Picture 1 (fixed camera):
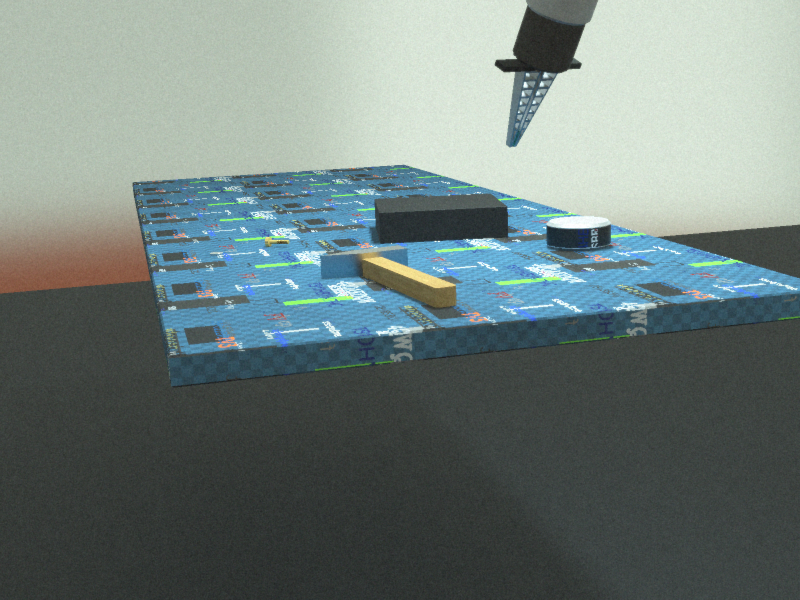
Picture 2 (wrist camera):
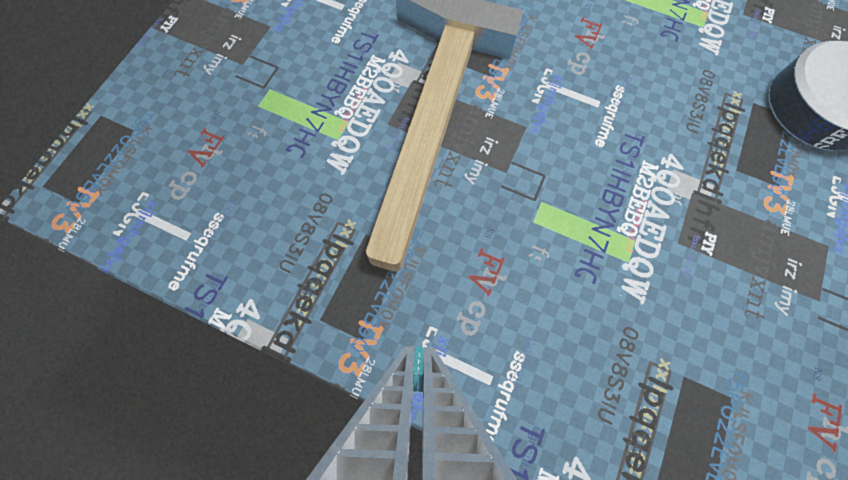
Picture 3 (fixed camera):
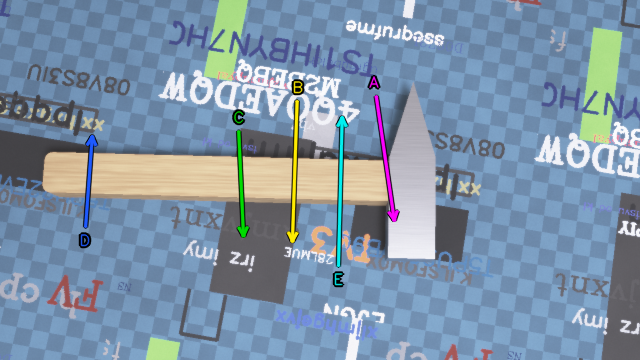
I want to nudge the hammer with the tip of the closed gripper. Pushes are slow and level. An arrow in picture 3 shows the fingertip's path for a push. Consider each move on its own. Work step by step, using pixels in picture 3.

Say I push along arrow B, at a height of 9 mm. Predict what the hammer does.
Center of mass: (387, 188)
Path: (297, 101) to (292, 241)
Looking along the push, its line passes 58 mm right of the center of mass.
Pushing on the right turns it counterclockwise.
Answer: It slides, and turns counterclockwise by about 40° (seen from above).

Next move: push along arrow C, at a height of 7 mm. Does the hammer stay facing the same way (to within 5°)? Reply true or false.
Center of mass: (387, 188)
Path: (238, 131) to (243, 235)
Looking along the push, its line passes 91 mm right of the center of mass.
Pushing on the right turns it counterclockwise.
Answer: false
